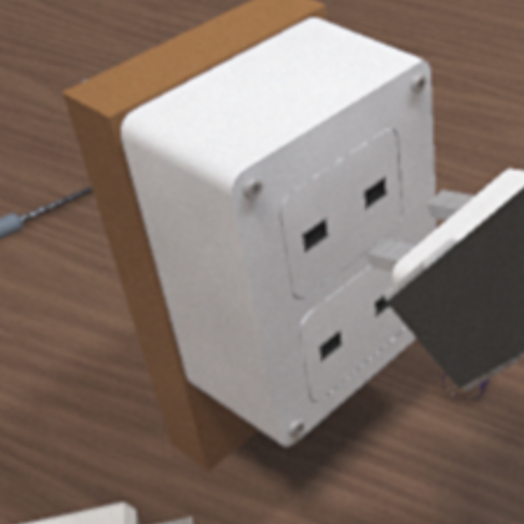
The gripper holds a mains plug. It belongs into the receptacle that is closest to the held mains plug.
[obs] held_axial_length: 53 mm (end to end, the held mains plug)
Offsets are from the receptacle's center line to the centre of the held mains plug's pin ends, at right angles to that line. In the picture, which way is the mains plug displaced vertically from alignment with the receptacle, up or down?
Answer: Up

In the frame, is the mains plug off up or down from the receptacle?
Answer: up

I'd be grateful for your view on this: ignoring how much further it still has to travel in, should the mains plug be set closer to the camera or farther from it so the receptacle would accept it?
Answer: farther

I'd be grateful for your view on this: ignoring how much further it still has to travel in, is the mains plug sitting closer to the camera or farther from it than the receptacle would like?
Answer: closer

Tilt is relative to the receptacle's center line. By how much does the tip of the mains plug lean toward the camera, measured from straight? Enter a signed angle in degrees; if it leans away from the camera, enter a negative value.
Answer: -12°

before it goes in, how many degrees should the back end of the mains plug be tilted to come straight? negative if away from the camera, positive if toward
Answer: -12°

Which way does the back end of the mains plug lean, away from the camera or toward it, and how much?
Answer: Toward the camera, 12 degrees.

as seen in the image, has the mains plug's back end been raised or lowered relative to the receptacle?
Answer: it's been raised.

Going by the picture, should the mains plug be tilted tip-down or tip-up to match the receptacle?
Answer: tip-up

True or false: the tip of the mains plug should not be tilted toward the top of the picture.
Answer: False
